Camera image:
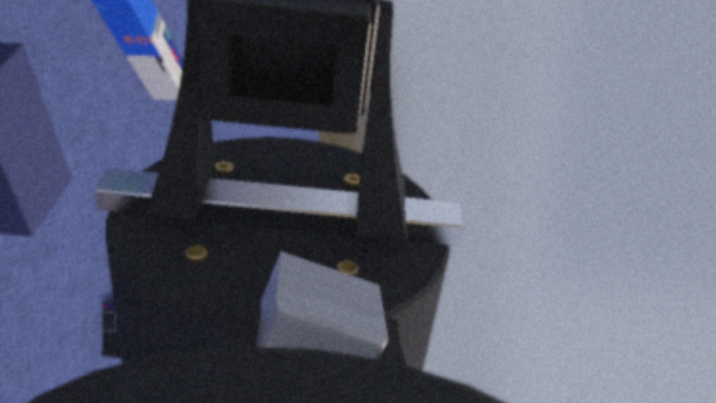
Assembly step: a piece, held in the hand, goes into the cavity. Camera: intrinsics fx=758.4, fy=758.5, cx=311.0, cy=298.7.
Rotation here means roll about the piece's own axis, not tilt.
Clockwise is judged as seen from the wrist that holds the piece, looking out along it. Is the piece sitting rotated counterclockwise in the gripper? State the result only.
No
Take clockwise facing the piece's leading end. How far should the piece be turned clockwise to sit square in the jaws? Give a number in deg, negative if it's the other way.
16
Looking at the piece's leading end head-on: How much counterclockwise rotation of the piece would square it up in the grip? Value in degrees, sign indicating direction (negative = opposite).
-16
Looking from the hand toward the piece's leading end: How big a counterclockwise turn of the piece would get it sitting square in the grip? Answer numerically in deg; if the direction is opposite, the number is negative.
16
